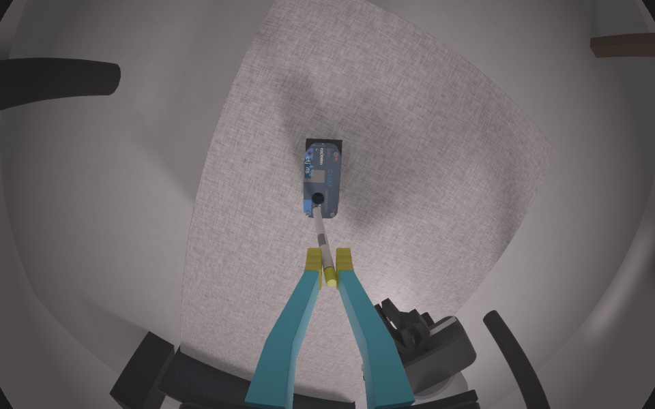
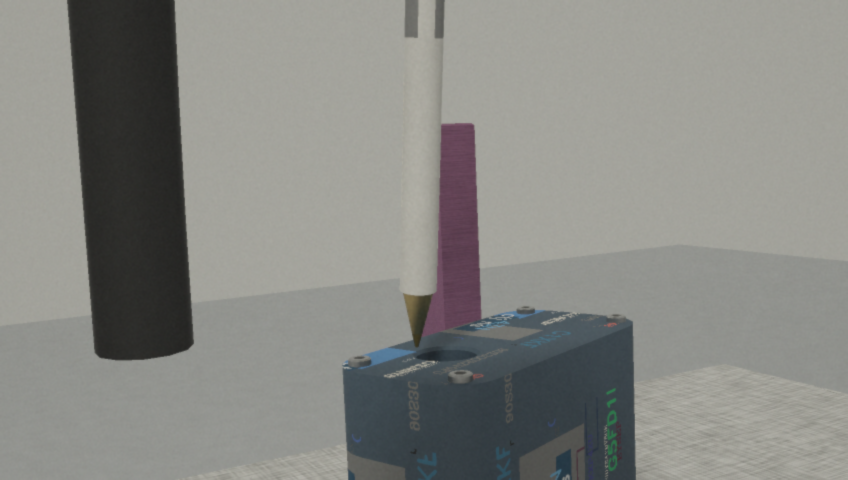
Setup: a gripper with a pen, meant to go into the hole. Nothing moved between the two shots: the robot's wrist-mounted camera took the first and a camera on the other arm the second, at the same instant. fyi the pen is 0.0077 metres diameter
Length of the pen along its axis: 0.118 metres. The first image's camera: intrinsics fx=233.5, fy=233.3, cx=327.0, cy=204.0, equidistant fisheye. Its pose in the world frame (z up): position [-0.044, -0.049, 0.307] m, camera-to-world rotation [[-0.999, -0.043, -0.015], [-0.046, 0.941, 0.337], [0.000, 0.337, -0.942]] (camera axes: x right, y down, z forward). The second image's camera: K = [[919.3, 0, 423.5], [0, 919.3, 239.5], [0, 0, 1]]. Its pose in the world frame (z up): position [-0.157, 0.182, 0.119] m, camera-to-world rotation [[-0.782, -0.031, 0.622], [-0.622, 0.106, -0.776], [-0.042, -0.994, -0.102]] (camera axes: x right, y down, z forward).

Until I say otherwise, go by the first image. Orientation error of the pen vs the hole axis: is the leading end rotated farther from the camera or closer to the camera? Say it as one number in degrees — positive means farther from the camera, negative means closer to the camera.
-3
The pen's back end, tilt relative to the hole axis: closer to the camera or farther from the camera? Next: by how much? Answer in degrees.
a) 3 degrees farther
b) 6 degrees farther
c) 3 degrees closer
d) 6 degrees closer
a
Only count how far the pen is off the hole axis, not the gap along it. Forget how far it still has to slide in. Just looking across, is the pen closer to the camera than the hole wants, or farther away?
farther away
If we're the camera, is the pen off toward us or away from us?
away from us
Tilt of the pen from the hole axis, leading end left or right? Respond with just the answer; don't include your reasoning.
left
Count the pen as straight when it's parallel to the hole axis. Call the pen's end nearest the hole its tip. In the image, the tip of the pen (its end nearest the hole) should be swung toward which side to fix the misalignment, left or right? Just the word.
right
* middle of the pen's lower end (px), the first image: (315, 205)
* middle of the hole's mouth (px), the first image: (317, 198)
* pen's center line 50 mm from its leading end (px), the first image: (320, 229)
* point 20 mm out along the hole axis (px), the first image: (317, 205)
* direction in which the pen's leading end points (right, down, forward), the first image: [-0.13, -0.40, 0.91]
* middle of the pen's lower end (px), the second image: (416, 346)
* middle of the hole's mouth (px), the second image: (446, 353)
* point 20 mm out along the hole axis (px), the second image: (442, 261)
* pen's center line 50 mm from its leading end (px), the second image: (422, 108)
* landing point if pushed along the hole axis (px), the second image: (417, 358)
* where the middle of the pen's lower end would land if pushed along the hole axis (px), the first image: (315, 204)
